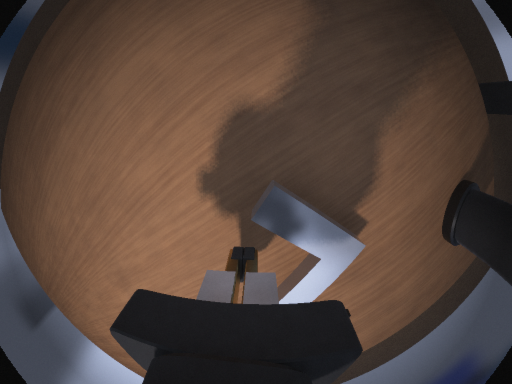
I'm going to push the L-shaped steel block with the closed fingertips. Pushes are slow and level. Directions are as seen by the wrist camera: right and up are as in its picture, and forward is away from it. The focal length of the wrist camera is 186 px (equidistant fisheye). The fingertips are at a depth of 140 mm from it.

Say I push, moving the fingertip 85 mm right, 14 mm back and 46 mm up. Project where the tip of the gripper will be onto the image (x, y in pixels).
(356, 201)

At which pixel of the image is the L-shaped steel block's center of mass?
(309, 255)

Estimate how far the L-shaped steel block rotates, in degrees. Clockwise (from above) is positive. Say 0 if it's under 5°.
62
